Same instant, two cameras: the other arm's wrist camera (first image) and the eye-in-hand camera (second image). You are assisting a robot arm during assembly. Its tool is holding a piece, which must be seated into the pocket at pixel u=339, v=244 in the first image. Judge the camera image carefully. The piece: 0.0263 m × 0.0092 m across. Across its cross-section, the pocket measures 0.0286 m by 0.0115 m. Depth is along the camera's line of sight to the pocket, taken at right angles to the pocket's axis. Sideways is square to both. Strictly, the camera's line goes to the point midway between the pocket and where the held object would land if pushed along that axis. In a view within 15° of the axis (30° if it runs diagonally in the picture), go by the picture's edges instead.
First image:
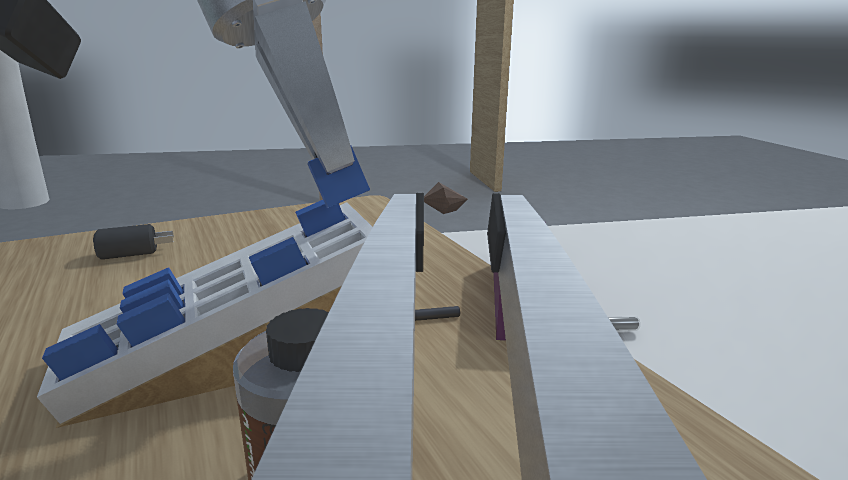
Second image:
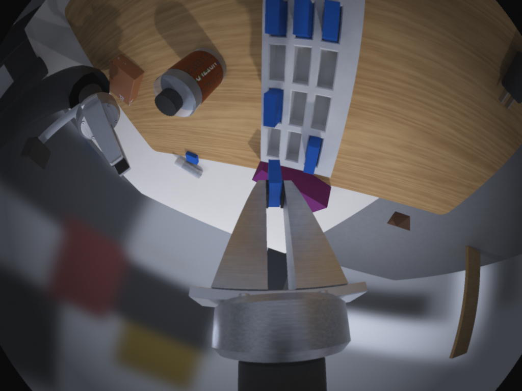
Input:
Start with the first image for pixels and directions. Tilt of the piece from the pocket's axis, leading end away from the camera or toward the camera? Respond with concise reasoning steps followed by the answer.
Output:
If it were straight, the piece would be seen about 69° from end-on
It's seen about 89° from end-on
Its rear end leans 89 - 69 = 20° away from the camera, so its leading end points toward the camera
Answer: Toward
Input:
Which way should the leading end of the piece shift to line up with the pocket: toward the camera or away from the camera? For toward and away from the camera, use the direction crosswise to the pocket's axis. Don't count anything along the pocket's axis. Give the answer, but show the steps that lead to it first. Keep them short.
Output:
The first image: leading end at [348, 199], pocket at [339, 244]
The second image: leading end at [273, 171], pocket at [273, 143]
Let g be the gap along the axis, d the offset away from the first image's camera, and s the offset to the right in the first image
s ≈ 14.5 mm
In the first image it looks 22.4 mm out along the axis: 0.91 g + 0.42 d - 0.01 s = 22.4
In the second image it looks 13.7 mm across the axis (right is positive): 0.95 d + 0.32 s = 13.7
Solving: g = 20.4 mm, d = 9.5 mm
Answer: Toward
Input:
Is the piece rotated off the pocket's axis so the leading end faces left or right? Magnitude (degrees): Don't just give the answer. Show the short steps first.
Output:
Leading end at [348, 199]
10 mm back along its center line: [341, 183]
If it were straight, that would be at [342, 184]
The difference has a component of 0.6 px left
At about 1.74 px/mm, that's 0.6 / 1.74 = 0.3 mm
Its rear end leans asin(0.3 / 10) = 2° that way, so its leading end points right
Answer: 2° right
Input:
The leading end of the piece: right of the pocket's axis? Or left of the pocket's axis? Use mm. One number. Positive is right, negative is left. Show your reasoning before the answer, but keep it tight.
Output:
Leading end at [348, 199], pocket at [339, 244]
Gap along the axis ≈ 20.4 mm
Pushed straight in, it lands at [360, 228]
Its miss has a component of 24.7 px right
Scale that way ≈ 1.7 px/mm
Offset = 24.7 / 1.7 = 14.5 mm
Answer: 14.5
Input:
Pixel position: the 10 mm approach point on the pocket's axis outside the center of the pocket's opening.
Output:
[333, 229]
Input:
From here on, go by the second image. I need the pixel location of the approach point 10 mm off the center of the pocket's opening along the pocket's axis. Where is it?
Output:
[269, 148]
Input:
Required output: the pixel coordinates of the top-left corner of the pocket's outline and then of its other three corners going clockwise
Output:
[267, 127], [280, 129], [278, 157], [266, 155]
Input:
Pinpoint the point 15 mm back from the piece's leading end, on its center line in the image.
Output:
[274, 183]
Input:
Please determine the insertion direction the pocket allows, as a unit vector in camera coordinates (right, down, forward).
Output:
[0.34, -0.66, 0.67]
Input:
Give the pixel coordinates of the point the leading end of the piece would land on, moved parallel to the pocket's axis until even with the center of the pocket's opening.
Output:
[280, 159]
